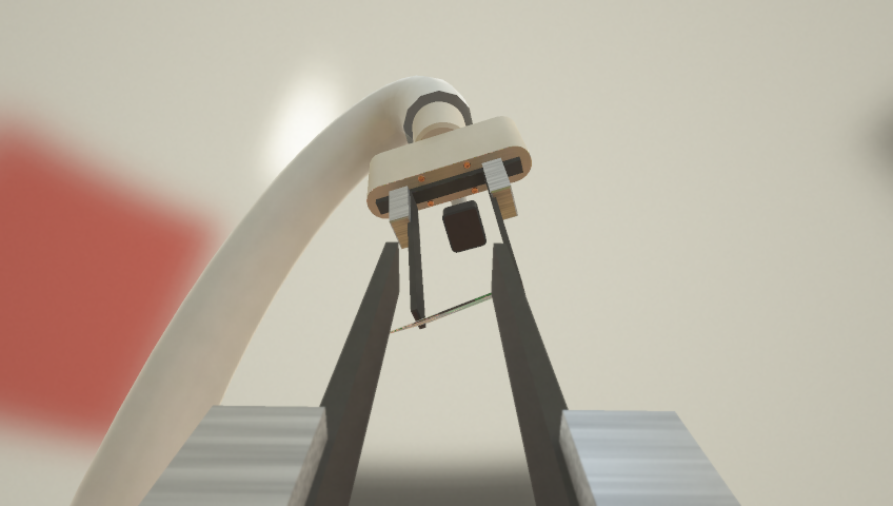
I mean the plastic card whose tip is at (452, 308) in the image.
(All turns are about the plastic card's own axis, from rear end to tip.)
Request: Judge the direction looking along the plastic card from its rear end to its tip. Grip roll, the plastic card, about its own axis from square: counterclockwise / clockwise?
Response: Clockwise

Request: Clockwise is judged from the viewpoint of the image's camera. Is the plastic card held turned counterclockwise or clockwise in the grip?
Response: Counterclockwise

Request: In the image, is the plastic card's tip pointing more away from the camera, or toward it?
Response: Toward

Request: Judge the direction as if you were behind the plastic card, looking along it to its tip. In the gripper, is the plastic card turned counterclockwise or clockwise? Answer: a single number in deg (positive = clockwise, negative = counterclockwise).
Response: +6
